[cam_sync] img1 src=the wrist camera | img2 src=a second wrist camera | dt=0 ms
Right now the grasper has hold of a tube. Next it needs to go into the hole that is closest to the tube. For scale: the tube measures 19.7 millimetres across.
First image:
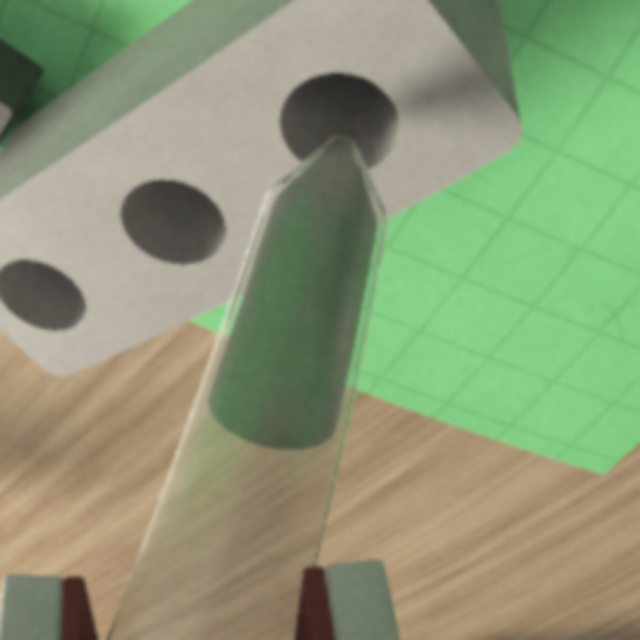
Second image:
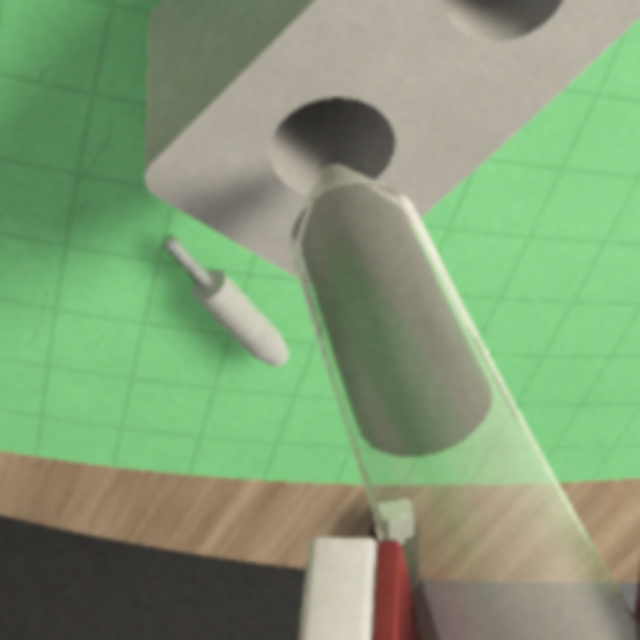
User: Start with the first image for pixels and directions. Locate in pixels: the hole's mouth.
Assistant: (339, 125)

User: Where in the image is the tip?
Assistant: (342, 146)

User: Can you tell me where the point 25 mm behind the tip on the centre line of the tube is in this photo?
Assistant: (316, 251)

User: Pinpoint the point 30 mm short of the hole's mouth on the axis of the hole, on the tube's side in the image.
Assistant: (321, 230)

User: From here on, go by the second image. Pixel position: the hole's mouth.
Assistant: (332, 148)

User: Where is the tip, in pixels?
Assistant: (332, 176)

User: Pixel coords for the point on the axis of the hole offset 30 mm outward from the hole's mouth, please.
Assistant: (363, 272)

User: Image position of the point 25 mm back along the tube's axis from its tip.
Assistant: (366, 266)

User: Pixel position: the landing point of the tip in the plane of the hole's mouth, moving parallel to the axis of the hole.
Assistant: (326, 151)

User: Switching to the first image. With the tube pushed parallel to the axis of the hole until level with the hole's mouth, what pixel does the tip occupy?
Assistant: (345, 124)

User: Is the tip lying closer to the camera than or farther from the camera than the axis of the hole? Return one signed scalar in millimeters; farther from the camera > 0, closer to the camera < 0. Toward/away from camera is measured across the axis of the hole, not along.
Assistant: 0

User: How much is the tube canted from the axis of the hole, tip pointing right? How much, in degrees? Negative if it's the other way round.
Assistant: 3

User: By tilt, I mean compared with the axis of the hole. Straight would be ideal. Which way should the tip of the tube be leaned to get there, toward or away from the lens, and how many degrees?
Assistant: Away from the lens, 7°

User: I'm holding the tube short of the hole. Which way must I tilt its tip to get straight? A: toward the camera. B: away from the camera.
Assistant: B

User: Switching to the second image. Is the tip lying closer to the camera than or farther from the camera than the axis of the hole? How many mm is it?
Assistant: 0 mm
